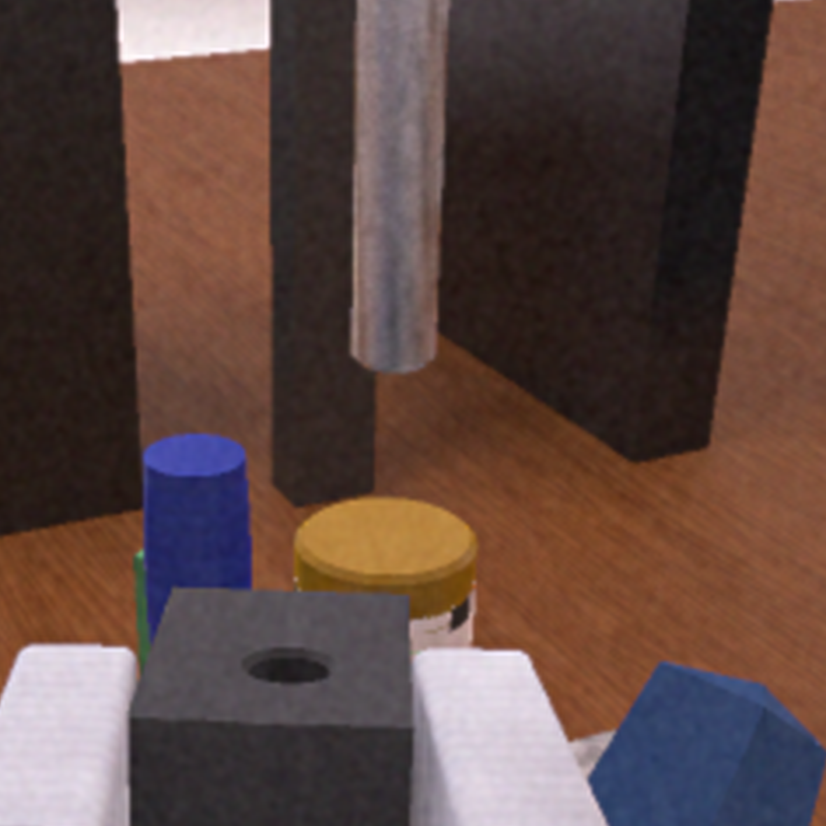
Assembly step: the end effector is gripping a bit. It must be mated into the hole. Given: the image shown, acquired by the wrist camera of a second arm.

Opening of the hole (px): (289, 665)
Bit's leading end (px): (393, 361)
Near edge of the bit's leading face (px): (394, 372)
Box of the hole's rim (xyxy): [248, 650, 330, 680]
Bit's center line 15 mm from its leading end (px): (398, 176)
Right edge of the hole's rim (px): (330, 666)
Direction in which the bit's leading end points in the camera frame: [0.01, 0.86, 0.51]
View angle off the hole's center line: 68°
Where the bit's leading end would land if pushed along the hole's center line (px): (381, 658)
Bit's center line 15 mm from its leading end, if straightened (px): (401, 172)
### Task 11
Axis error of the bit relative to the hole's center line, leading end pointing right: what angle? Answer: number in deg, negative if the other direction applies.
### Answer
1
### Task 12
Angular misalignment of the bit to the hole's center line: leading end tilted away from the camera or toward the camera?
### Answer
Away
